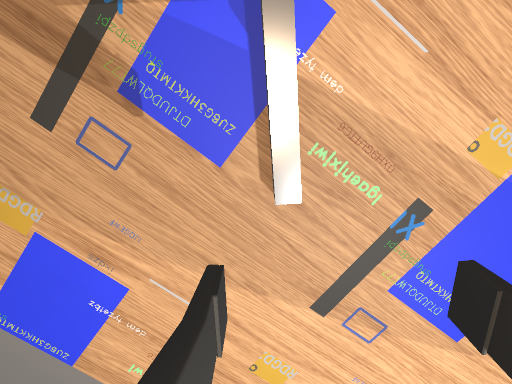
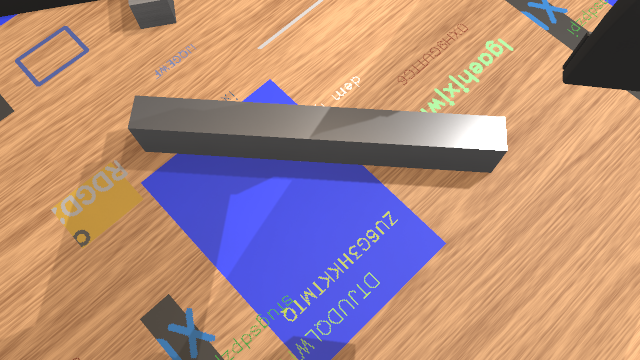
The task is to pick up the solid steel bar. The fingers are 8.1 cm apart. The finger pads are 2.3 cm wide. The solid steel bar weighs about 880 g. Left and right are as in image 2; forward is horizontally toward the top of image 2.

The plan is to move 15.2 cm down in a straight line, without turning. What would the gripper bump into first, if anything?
The table
